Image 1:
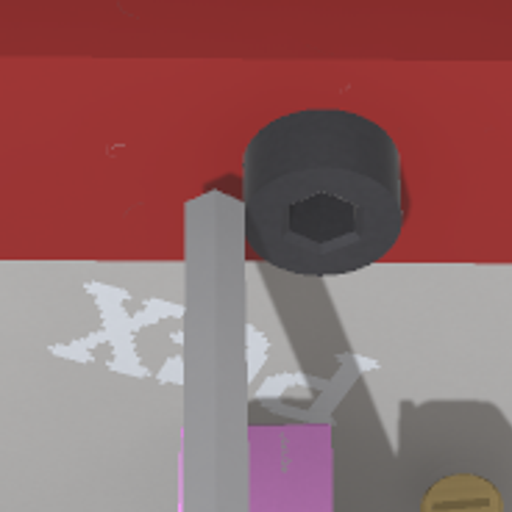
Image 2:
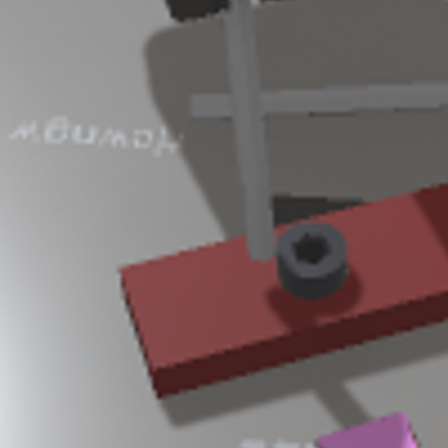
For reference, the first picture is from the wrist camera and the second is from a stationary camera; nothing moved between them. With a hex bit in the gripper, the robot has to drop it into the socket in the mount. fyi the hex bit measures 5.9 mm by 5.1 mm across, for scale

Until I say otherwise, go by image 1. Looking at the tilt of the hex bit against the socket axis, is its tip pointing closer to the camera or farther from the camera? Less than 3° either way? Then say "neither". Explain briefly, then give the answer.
If it were straight, the hex bit would be seen about 47° from end-on
It's seen about 39° from end-on
Its back end leans 47 - 39 = 8° closer to the camera, so its tip points farther from the camera
=> farther
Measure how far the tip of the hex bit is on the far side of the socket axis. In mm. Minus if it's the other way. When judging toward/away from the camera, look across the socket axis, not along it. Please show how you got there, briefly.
Image 1: tip at (214,213), socket at (322,223)
Image 2: tip at (262,253), socket at (311,249)
Let g be the gap along the axis, d the offset away from image 1's camera, and s the offset to the right in image 1
s ≈ -9.4 mm
In image 1 it looks -1.1 mm out along the axis: 0.74 g + 0.68 d + 0.02 s = -1.1
In image 2 it looks -0.1 mm out along the axis: 0.61 g - 0.77 d + 0.2 s = -0.1
Solving: g = 0.5 mm, d = -1.9 mm
=> -1.9
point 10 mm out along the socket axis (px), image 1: (324,310)
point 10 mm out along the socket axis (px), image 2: (309,217)
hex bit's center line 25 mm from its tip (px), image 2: (252,159)
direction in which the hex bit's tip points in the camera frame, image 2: [0.00, 0.72, 0.70]
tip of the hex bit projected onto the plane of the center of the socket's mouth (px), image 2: (262,254)
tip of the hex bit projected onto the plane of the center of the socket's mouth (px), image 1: (214,209)
